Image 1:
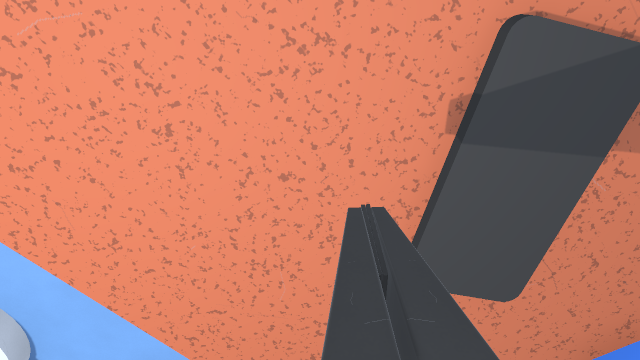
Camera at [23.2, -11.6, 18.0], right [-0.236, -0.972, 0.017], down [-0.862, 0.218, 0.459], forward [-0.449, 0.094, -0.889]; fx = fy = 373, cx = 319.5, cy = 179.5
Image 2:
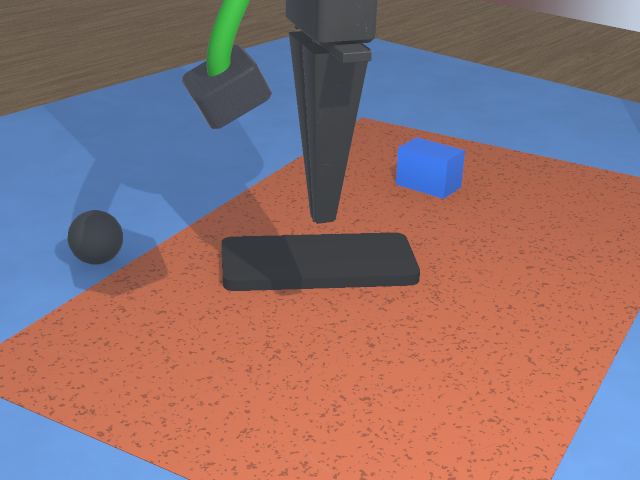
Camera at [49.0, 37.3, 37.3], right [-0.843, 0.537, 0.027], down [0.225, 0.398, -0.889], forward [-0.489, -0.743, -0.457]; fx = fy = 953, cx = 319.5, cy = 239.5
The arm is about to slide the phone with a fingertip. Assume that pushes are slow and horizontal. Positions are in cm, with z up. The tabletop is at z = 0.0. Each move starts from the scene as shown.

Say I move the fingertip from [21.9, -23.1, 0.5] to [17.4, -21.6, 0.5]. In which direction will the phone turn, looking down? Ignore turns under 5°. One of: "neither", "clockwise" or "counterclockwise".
neither

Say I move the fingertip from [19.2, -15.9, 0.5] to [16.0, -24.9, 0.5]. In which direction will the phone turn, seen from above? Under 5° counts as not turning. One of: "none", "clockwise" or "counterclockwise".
clockwise

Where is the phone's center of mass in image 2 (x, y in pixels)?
[318, 260]

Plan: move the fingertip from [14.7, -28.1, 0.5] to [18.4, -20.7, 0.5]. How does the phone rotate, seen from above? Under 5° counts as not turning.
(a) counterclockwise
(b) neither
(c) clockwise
a

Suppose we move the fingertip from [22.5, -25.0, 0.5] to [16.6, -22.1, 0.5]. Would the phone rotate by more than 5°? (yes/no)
no

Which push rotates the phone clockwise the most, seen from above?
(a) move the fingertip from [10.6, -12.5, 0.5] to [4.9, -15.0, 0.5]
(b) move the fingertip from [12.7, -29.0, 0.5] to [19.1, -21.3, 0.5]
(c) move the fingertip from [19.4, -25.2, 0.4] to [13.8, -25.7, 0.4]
(c)
